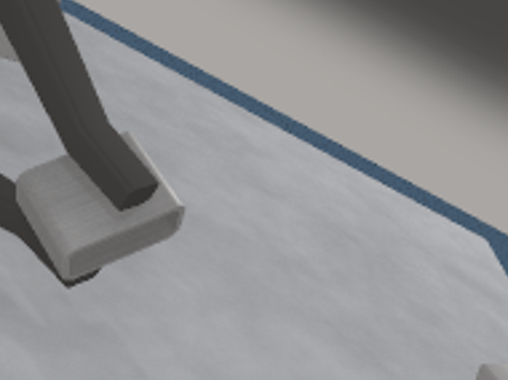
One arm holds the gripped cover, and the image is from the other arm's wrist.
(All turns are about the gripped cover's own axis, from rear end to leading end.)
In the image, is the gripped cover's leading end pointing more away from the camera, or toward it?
Toward
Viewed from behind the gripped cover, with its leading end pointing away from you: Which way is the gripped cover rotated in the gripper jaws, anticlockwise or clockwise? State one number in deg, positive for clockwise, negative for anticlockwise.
27
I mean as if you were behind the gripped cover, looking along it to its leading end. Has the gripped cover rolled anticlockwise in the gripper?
No
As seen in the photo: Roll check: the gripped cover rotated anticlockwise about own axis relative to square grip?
Yes
